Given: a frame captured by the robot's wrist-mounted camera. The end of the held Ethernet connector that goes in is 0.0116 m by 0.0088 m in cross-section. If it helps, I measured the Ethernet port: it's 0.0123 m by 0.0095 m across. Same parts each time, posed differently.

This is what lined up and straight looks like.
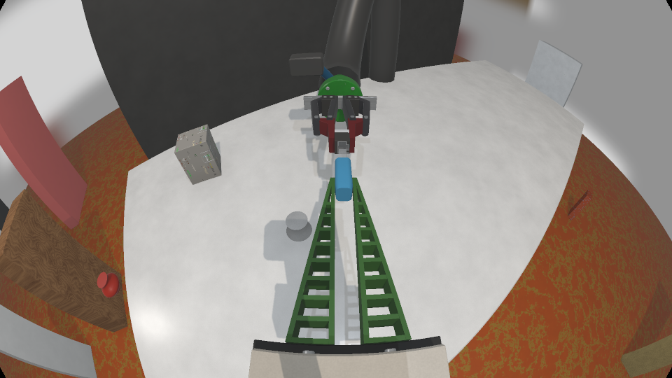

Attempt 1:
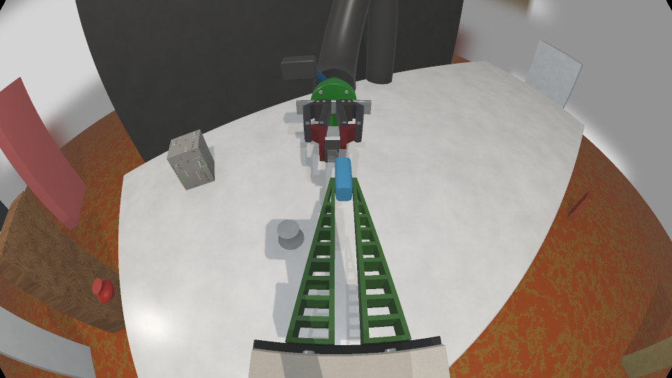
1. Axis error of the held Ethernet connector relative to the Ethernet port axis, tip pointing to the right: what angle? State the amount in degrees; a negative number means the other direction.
0
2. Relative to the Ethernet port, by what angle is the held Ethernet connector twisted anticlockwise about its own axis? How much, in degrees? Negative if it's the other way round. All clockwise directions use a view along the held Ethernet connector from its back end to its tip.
0
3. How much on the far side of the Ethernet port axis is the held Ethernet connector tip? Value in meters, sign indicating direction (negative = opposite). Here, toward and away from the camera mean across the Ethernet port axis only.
-0.0019
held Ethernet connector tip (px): (342,154)
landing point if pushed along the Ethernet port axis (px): (342,154)
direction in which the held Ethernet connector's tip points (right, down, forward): [0.00, -0.67, 0.74]

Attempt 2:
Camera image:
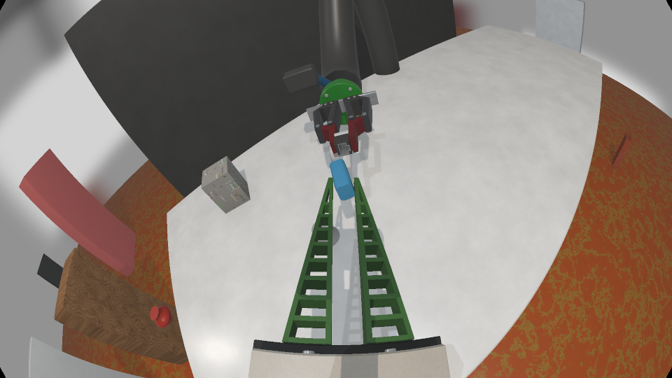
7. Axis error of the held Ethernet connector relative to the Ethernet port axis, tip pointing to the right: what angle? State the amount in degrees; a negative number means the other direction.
-8
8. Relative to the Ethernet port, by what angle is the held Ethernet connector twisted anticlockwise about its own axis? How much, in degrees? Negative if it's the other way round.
4
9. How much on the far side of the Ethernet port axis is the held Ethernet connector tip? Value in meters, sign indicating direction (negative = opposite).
0.0015
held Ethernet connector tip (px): (336,159)
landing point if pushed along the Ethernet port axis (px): (336,150)
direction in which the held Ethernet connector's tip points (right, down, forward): [-0.13, -0.56, 0.81]

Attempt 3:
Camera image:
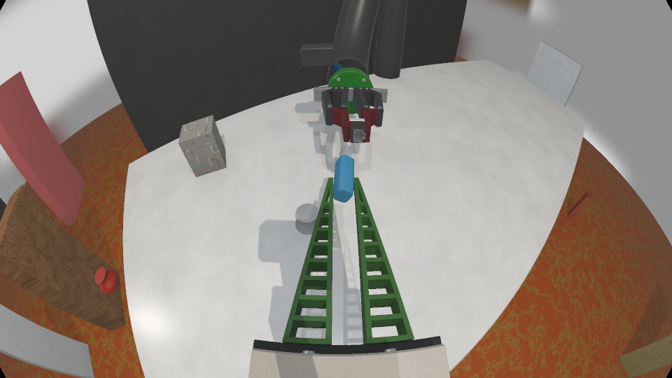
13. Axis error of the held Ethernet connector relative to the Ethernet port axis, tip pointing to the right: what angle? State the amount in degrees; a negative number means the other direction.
5
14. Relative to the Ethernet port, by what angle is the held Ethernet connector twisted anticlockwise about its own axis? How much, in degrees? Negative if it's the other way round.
-27
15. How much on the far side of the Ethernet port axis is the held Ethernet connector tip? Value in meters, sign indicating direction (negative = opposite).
0.0060
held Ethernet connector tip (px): (345,150)
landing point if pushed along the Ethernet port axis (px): (345,143)
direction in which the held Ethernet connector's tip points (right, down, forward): [0.06, -0.76, 0.65]

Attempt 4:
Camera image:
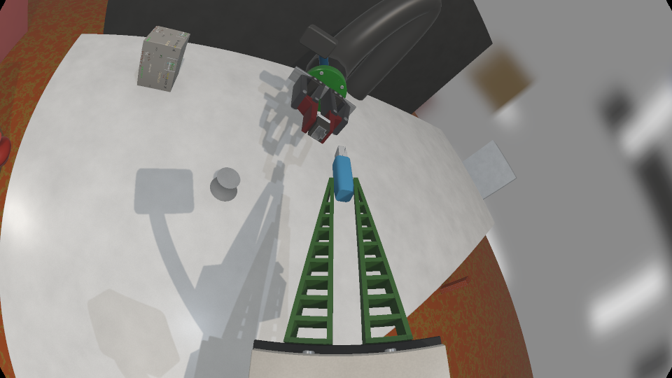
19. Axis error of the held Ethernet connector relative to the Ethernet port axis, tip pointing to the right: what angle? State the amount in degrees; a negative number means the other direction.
-3
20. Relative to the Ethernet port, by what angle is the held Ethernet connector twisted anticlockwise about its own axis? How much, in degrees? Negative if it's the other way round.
21
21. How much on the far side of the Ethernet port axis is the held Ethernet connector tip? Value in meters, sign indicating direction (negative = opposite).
0.0103
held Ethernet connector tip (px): (340,151)
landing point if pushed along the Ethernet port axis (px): (339,143)
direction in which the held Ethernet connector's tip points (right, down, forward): [-0.05, -0.74, 0.67]
